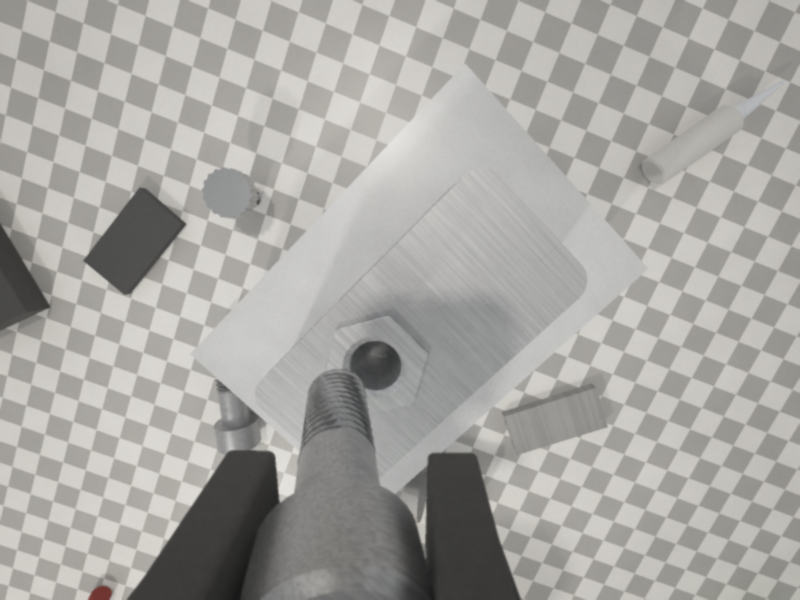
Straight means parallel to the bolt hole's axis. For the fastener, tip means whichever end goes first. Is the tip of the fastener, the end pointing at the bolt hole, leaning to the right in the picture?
No
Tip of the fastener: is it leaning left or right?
Left.
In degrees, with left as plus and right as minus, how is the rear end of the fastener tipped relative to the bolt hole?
-10°
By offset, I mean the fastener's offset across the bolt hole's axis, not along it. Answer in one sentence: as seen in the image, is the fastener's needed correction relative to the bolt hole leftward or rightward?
Its needed correction is rightward.
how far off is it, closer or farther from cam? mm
farther, 4 mm
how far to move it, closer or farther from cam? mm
closer, 4 mm
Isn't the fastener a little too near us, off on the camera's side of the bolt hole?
No
